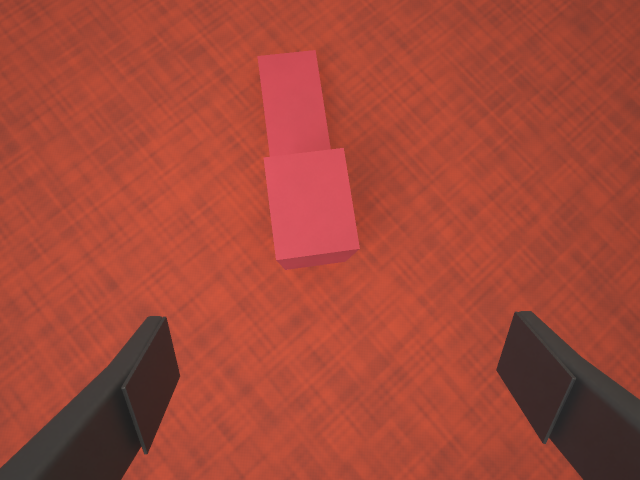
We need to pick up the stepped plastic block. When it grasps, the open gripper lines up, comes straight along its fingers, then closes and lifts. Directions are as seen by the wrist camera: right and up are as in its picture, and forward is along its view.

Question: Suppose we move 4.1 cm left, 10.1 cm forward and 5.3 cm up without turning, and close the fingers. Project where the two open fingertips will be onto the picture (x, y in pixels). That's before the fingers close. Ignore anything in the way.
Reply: (177, 205) and (346, 205)

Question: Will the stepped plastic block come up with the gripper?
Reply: No.
